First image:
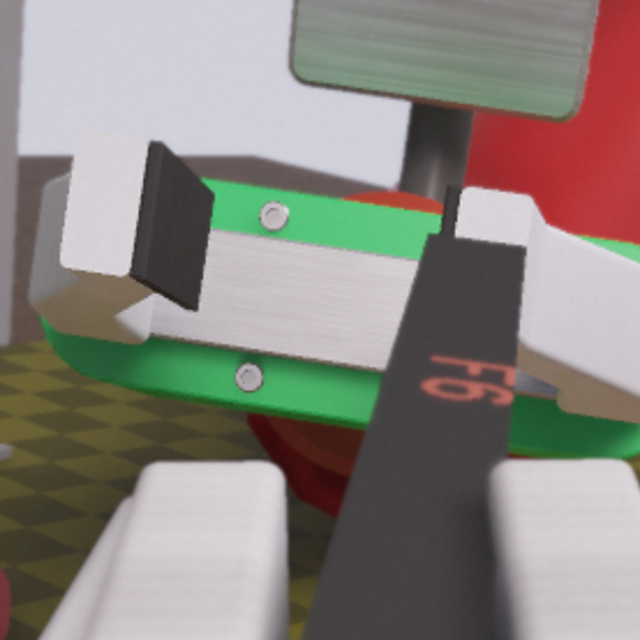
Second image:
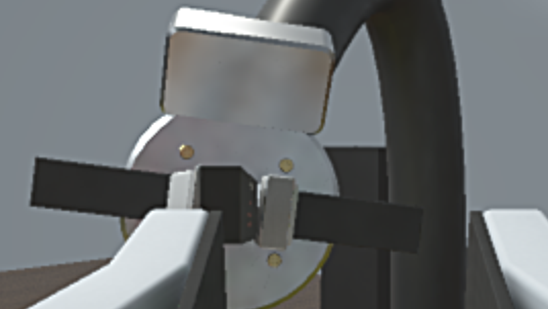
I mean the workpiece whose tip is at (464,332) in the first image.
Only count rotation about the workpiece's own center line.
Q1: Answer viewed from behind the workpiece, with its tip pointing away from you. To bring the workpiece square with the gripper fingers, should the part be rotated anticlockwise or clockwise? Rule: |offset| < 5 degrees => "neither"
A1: Anticlockwise

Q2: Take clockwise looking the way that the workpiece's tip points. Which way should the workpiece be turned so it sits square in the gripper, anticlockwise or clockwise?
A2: Anticlockwise

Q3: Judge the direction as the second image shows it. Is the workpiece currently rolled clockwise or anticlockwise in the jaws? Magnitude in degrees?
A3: 7 degrees anticlockwise

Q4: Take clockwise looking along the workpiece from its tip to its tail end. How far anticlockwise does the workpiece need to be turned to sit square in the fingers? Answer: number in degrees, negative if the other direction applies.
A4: -7
